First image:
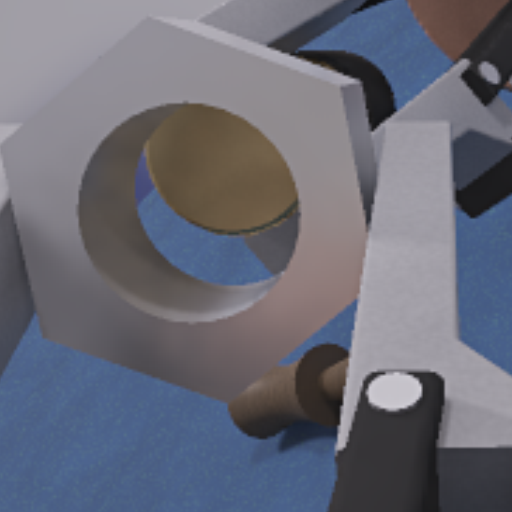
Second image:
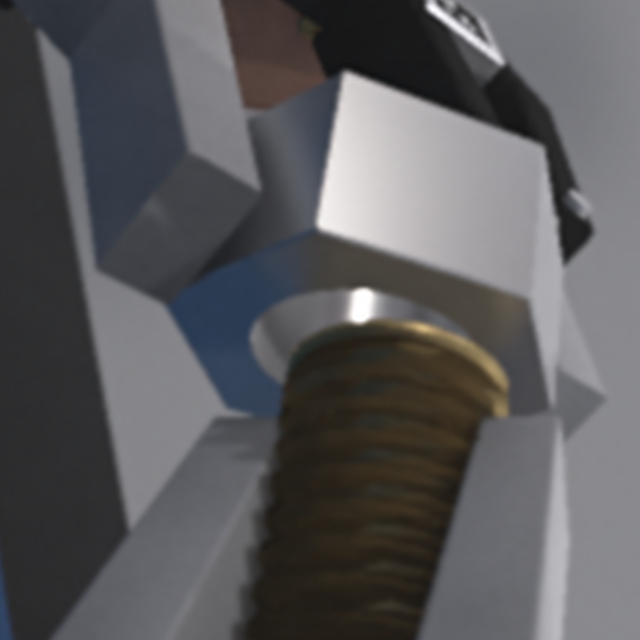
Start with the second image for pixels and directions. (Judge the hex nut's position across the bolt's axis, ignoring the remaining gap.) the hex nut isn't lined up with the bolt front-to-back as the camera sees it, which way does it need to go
forward, toward the camera
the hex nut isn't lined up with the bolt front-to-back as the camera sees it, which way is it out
back, away from the camera
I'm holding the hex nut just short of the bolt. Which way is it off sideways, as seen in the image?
Left.
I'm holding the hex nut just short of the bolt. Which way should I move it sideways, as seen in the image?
Right.
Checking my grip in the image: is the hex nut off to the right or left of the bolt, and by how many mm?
Left, 3.6 mm
